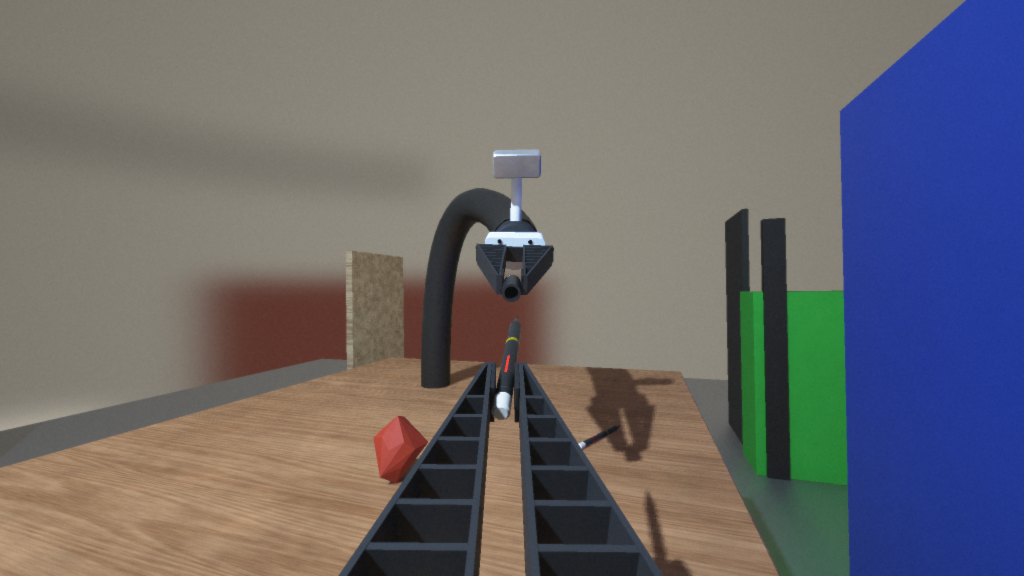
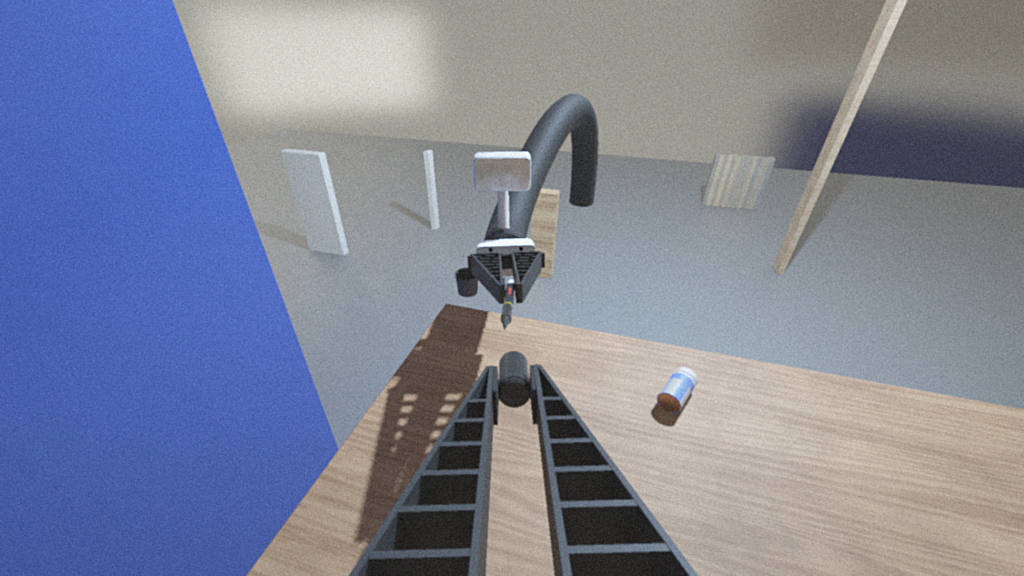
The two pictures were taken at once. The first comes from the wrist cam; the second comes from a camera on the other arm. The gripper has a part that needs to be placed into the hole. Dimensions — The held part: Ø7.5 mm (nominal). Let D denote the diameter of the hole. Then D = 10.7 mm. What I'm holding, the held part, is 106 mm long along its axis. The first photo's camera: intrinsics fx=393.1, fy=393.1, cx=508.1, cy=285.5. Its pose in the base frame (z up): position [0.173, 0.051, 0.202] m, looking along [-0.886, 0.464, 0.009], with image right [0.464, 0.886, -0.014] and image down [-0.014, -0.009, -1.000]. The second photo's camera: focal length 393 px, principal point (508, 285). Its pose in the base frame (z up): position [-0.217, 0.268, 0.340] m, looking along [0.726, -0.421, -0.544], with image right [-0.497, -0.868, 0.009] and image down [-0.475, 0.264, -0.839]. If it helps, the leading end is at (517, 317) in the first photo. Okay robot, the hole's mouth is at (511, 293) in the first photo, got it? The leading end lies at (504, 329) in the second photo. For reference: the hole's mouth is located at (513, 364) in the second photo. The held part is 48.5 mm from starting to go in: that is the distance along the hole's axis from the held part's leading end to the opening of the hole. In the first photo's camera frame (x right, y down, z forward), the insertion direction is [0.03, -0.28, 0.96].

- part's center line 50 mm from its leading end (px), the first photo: (511, 351)
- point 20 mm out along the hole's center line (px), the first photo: (510, 301)
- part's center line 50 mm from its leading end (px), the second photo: (508, 303)
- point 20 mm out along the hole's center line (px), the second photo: (512, 347)
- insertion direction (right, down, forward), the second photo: [0.00, 0.28, -0.96]
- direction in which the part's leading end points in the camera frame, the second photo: [-0.05, 0.28, -0.96]
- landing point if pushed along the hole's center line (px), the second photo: (503, 366)
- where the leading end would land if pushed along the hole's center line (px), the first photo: (517, 294)
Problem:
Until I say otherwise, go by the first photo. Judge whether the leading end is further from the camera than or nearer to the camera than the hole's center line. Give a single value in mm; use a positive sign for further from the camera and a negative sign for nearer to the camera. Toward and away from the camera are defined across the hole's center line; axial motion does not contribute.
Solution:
0.8
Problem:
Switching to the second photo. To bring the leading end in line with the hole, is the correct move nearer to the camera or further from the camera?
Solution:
nearer
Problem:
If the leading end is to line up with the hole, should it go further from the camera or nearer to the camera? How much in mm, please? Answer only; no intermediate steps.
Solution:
nearer, 1.1 mm
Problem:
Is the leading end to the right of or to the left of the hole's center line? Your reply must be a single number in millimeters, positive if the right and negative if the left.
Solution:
-5.0
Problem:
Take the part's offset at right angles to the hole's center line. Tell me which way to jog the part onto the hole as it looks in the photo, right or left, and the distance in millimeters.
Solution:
Right, 5.0 millimeters
